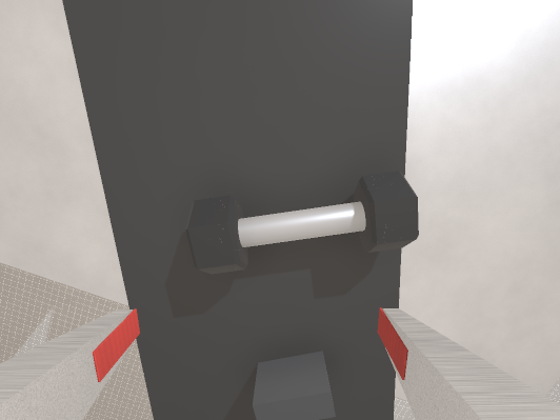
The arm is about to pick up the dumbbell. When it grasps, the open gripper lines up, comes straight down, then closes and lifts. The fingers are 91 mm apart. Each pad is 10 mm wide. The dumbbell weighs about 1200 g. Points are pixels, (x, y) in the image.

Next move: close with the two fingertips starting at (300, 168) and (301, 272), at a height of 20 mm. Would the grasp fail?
No
